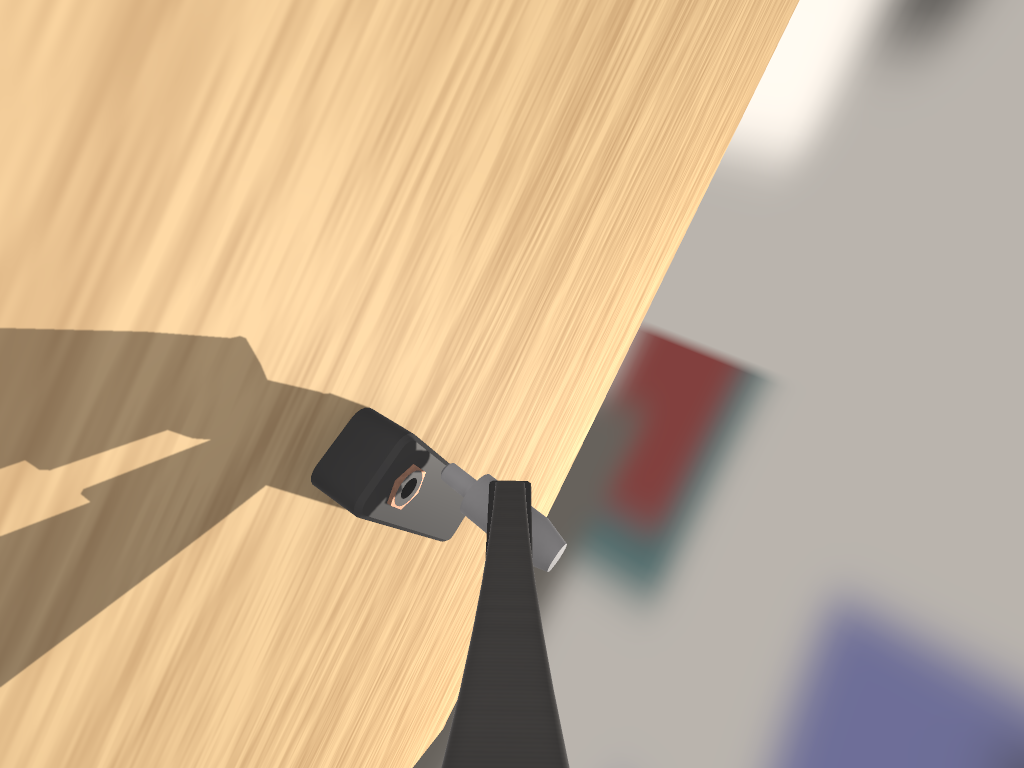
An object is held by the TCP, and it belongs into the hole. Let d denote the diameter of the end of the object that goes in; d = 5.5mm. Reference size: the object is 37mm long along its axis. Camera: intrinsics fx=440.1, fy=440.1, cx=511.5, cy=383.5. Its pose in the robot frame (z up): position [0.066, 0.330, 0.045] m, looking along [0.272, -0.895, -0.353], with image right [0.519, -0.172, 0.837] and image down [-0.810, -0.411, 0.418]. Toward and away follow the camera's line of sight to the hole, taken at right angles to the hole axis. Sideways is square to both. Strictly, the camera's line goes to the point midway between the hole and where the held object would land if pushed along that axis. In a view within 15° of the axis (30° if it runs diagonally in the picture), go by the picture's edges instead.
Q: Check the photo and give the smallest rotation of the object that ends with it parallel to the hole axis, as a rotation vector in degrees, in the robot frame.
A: [2, 6, 0]
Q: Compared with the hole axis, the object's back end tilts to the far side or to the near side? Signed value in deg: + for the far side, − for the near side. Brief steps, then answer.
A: Leading end at (446, 469)
30 mm back along its center line: (534, 539)
If it were straight, that would be at (541, 528)
The difference has a component of 0.6 px to the near side
At about 0.65 px/mm, that's 0.6 / 0.65 = 0.9 mm
Its back end leans asin(0.9 / 30) = 2° that way, so its leading end points to the far side
Answer: -2
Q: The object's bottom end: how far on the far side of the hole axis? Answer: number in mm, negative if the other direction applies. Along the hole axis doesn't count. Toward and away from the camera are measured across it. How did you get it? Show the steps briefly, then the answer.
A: Leading end at (446, 469), hole at (408, 488)
Gap along the axis ≈ 3.4 mm
Pushed straight in, it lands at (436, 463)
Its miss has a component of 9.2 px to the far side
Scale that way ≈ 1.58 px/mm
Offset = 9.2 / 1.58 = 5.8 mm
Answer: 5.8
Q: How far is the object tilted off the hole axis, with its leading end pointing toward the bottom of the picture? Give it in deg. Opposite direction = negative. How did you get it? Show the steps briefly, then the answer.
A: Leading end at (446, 469)
30 mm back along its center line: (534, 539)
If it were straight, that would be at (541, 528)
The difference has a component of 12.9 px toward the bottom of the picture
At about 4.22 px/mm, that's 12.9 / 4.22 = 3.1 mm
Its back end leans asin(3.1 / 30) = 6° that way, so its leading end points toward the top of the picture
Answer: -6
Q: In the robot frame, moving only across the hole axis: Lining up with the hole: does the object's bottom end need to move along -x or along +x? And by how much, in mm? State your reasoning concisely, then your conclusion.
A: Move toward the bottom of the picture ≈ 9.0 mm, along [-1.00, 0.00, 0.00]
Move to the far side ≈ -5.8 mm, along [0.00, -1.00, 0.00]
x: 9.0 × -1.0 + -5.8 × 0.0 = -9.0 mm
Answer: 9.0 mm -x
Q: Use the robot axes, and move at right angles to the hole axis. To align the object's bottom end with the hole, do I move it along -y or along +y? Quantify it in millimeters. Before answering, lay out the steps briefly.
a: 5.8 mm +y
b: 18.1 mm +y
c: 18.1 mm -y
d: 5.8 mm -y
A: Move toward the bottom of the picture ≈ 9.0 mm, along [-1.00, 0.00, 0.00]
Move to the far side ≈ -5.8 mm, along [0.00, -1.00, 0.00]
y: 9.0 × 0.0 + -5.8 × -1.0 = 5.8 mm
Answer: a
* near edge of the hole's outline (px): (404, 485)
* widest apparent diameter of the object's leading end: 15 px
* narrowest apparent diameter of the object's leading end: 6 px
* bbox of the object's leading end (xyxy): [440, 463, 451, 475]
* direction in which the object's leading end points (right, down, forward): [-0.77, -0.49, 0.41]
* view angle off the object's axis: 65 degrees
